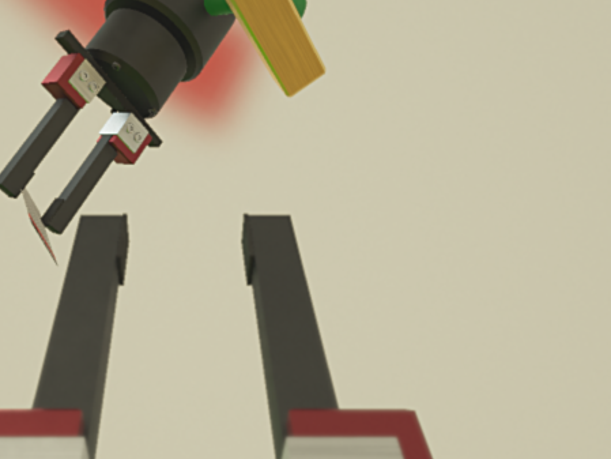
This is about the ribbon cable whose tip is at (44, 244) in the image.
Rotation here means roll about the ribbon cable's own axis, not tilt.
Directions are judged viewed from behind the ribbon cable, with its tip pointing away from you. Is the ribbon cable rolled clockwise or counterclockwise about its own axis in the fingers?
Counterclockwise

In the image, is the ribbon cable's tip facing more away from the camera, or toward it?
Toward
